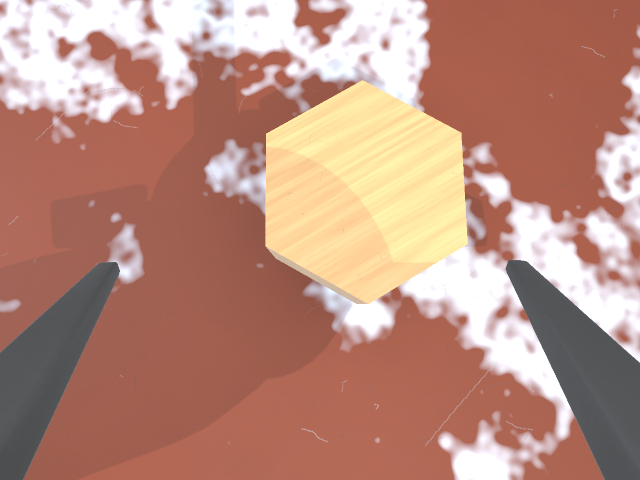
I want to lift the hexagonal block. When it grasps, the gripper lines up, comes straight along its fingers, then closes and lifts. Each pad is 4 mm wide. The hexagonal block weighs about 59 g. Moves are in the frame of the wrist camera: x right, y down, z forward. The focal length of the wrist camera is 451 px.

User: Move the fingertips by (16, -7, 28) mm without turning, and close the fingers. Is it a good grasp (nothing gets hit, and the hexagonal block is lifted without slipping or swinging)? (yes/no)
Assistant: yes

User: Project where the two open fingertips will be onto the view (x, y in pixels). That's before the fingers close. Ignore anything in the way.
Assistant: (205, 238) and (518, 237)
